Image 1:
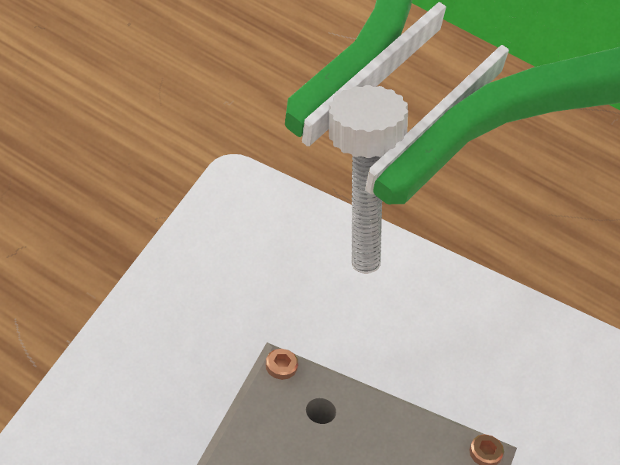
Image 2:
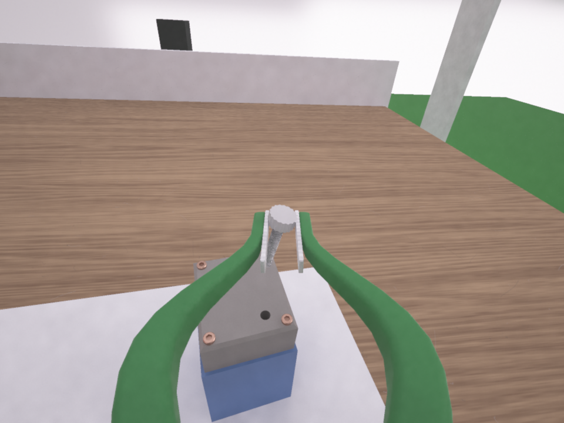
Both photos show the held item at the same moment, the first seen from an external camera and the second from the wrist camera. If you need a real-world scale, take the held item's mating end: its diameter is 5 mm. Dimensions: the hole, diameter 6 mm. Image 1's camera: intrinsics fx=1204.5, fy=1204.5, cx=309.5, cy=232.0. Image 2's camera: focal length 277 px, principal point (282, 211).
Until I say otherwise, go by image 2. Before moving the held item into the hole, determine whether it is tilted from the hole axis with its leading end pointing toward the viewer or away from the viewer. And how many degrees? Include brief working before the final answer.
Leading end at (265, 263)
30 mm back along its center line: (282, 218)
If it were straight, that would be at (268, 216)
The difference has a component of 0.4 px away from the viewer
At about 1.58 px/mm, that's 0.4 / 1.58 = 0.3 mm
Its tail end leans asin(0.3 / 30) = 1° that way, so its leading end points toward the viewer
Answer: toward, 1°
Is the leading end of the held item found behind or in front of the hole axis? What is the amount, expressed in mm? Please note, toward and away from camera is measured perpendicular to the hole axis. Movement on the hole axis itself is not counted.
0.0 mm
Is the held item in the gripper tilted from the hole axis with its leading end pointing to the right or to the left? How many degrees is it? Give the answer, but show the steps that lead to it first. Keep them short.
Leading end at (265, 263)
30 mm back along its center line: (282, 218)
If it were straight, that would be at (268, 216)
The difference has a component of 13.6 px to the right
At about 2.42 px/mm, that's 13.6 / 2.42 = 5.6 mm
Its tail end leans asin(5.6 / 30) = 11° that way, so its leading end points to the left
Answer: left, 11°
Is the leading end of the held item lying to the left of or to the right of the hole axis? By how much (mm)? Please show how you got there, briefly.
Leading end at (265, 263), hole at (265, 315)
Gap along the axis ≈ 46.3 mm
Pushed straight in, it lands at (262, 315)
Its miss has a component of 2.8 px to the left
Scale that way ≈ 1.7 px/mm
Offset = 2.8 / 1.7 = 1.6 mm
Answer: left, 1.6 mm
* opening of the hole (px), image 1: (321, 410)
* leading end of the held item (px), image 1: (366, 264)
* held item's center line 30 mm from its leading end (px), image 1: (368, 119)
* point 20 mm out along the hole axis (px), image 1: (335, 351)
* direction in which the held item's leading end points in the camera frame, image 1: [0.02, 0.75, 0.66]
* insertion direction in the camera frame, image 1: [-0.13, 0.66, 0.74]
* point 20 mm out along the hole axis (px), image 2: (266, 295)
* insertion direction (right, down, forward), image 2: [-0.08, 0.77, 0.63]
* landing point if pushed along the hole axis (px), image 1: (327, 415)
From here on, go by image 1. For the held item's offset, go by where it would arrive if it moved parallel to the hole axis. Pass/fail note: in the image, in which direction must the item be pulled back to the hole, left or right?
Left
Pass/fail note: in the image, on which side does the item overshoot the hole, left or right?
Right
